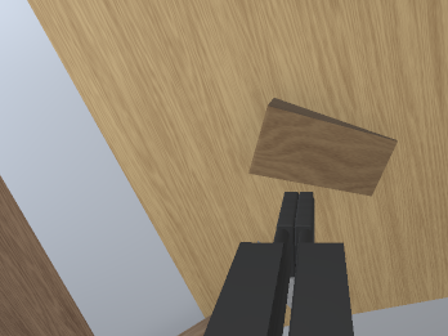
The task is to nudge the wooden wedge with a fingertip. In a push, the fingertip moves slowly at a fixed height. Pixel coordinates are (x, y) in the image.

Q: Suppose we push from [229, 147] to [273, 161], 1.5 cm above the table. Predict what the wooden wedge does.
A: It slides, and turns counterclockwise by about 15° (seen from above).
